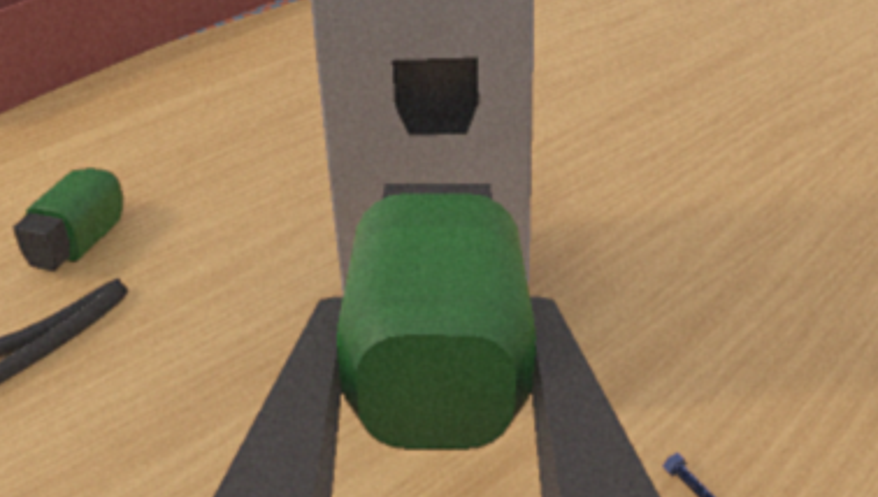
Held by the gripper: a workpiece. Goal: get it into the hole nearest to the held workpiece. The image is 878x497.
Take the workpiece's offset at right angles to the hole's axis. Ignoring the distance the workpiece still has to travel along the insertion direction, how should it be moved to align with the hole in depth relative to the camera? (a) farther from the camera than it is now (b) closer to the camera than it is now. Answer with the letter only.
b
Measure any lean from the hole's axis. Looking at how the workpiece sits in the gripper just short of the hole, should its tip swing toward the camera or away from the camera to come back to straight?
Its tip should swing 7° toward the camera.
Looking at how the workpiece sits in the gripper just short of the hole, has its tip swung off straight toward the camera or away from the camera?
Its tip has swung 7° away from the camera.
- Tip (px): (437, 230)
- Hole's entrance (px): (436, 97)
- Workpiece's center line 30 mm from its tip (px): (436, 350)
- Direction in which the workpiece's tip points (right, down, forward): [0.00, -0.41, 0.91]
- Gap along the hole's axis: 39.9 mm
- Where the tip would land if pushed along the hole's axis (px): (437, 108)
